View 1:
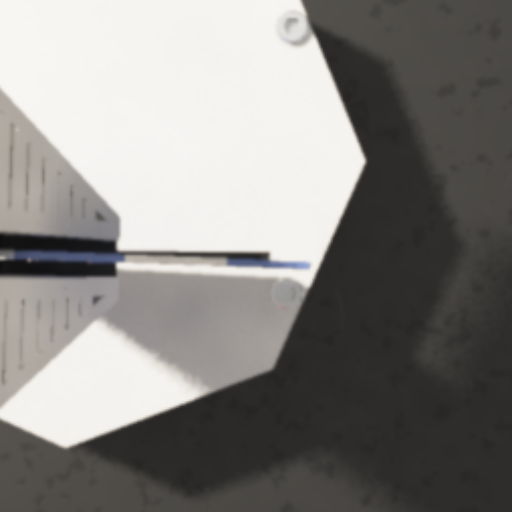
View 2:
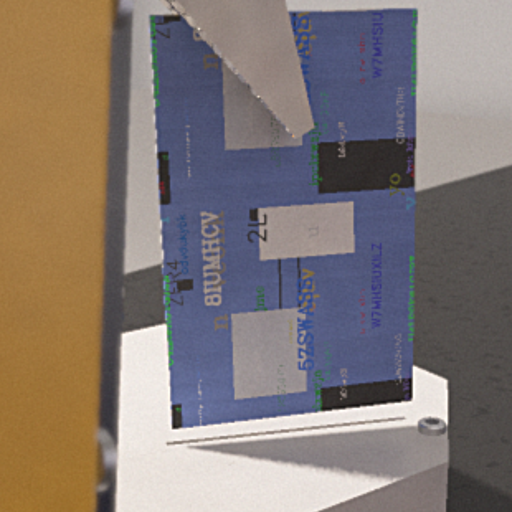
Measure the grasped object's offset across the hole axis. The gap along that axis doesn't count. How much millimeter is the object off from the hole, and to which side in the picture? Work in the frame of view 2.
1 mm to the right
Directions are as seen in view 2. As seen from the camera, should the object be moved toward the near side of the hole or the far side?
far
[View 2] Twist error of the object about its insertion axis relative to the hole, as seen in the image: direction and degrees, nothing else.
clockwise 2°
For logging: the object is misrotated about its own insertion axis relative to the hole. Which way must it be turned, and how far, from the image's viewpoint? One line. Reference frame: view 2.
counterclockwise 2 degrees
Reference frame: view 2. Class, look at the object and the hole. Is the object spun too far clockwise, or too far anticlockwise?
clockwise
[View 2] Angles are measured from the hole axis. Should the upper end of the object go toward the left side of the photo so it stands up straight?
No
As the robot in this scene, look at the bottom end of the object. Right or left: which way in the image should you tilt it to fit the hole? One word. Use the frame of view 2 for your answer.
left
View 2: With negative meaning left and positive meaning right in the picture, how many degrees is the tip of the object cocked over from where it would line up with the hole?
2°
